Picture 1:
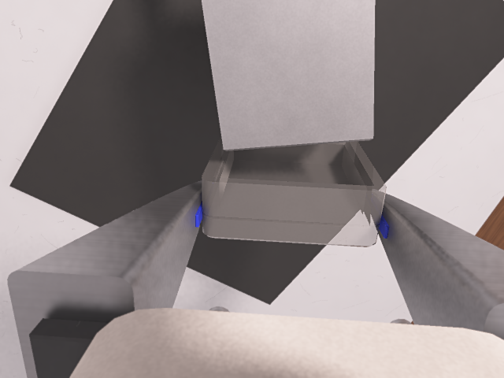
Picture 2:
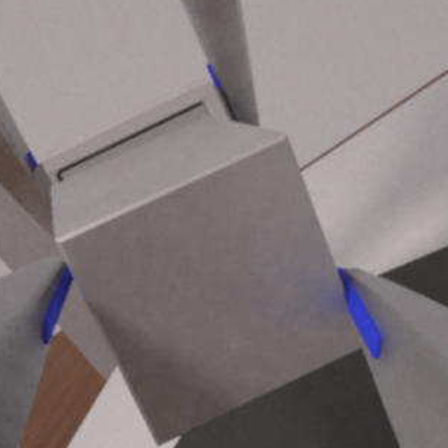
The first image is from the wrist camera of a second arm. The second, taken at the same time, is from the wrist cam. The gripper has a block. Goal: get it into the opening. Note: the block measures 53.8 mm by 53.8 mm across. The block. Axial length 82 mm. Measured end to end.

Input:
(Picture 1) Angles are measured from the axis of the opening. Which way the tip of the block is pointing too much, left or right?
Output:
It points too much to the right.
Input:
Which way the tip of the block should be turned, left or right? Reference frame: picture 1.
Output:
It should be turned to the left.
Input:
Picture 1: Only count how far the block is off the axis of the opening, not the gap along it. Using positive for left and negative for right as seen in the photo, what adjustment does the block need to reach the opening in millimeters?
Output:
+1.5 mm
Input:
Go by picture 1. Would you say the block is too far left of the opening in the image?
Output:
No
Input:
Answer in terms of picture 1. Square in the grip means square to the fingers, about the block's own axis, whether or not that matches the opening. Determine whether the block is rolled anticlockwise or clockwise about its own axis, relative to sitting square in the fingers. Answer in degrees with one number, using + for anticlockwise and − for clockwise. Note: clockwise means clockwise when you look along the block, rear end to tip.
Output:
26
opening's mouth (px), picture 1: [290, 155]
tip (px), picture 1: [296, 126]
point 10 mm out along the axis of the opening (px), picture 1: [292, 133]
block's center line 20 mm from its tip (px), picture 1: [293, 78]
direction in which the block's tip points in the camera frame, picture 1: [0.11, 0.91, 0.40]
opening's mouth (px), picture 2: [165, 214]
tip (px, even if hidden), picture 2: [162, 226]
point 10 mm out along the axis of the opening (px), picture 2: [166, 221]
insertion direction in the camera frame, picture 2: [-0.05, -0.32, 0.94]
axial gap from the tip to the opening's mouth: 13.0 mm
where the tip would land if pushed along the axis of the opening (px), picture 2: [161, 216]
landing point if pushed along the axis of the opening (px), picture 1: [294, 155]
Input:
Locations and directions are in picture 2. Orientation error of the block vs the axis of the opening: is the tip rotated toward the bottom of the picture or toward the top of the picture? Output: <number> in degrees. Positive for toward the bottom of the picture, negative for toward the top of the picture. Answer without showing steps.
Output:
4
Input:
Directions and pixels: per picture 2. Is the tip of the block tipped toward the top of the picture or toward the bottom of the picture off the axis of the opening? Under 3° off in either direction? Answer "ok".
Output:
down
